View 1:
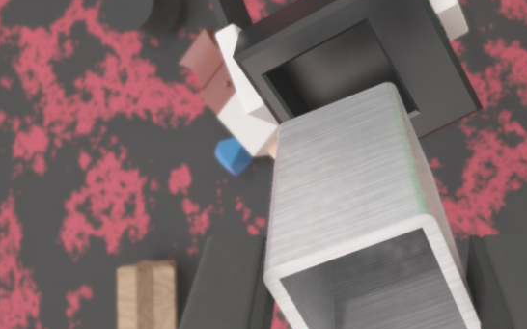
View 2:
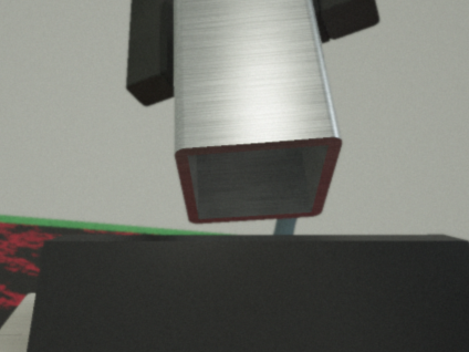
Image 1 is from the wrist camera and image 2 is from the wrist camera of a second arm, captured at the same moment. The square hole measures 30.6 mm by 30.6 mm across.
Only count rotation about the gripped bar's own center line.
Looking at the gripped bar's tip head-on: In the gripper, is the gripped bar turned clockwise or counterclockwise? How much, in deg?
22.6 degrees clockwise
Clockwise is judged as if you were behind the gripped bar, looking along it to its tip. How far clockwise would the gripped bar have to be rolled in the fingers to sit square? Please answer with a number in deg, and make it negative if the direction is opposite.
+22.6
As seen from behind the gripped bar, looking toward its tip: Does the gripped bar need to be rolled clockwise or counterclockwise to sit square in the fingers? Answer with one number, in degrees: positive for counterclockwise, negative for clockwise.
-22.6
